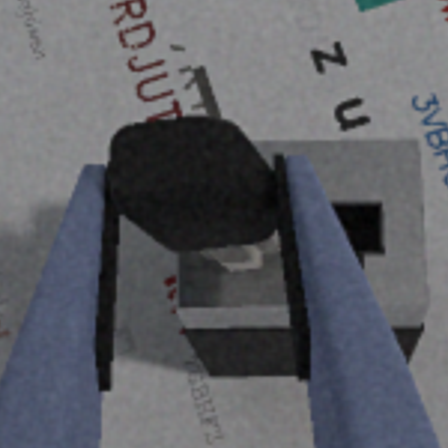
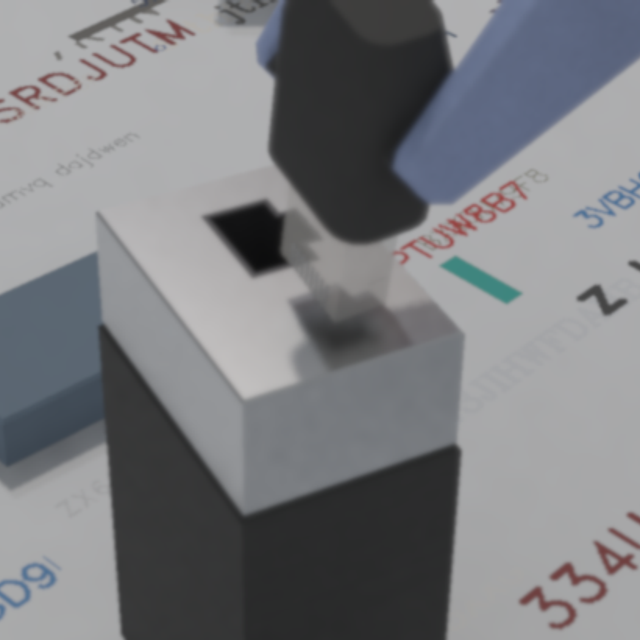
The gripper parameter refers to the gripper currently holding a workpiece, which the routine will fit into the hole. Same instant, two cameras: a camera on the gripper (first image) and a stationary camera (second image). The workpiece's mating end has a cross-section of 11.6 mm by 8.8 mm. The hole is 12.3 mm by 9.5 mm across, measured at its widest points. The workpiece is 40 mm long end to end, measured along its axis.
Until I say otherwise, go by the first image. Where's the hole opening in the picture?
[340, 228]

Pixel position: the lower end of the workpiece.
[244, 234]

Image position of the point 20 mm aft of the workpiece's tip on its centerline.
[208, 198]

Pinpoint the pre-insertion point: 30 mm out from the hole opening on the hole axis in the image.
[343, 172]

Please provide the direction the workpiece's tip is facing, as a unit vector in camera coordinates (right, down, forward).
[0.25, 0.39, 0.89]

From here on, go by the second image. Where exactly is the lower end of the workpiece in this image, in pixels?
[333, 279]

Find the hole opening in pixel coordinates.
[259, 237]

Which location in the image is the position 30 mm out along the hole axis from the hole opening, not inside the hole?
[258, 6]

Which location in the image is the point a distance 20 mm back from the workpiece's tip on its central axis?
[352, 147]

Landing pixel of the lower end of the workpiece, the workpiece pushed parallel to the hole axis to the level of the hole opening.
[332, 303]

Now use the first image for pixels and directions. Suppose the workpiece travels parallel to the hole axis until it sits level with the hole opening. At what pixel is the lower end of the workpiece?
[245, 240]

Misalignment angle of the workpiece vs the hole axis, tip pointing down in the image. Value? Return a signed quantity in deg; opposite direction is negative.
+1

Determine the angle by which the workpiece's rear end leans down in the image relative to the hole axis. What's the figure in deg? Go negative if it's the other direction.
-1

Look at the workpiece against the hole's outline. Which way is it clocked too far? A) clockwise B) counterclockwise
B

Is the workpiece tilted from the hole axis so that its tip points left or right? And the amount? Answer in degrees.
11° right

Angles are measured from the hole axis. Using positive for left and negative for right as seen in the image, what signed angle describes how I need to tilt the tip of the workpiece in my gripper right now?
11°

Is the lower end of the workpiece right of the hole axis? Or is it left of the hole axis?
Left

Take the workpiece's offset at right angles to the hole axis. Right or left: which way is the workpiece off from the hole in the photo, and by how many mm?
Left, 15 mm

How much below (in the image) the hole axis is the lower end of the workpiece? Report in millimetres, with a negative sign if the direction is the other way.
+2

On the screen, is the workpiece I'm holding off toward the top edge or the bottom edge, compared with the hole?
bottom

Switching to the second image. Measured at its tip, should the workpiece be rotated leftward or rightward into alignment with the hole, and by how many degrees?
Rightward, 5°
